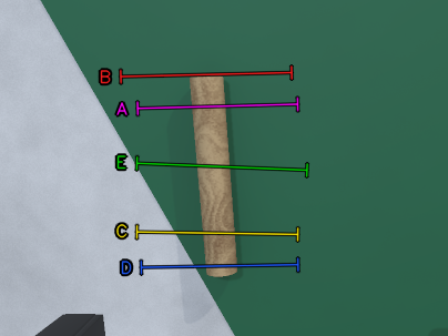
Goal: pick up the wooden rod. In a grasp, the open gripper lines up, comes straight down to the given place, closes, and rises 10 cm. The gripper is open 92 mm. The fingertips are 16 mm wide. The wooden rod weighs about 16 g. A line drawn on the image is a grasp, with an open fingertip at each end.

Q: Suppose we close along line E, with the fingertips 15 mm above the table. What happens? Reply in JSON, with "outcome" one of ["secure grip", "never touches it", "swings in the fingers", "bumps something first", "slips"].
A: {"outcome": "slips"}
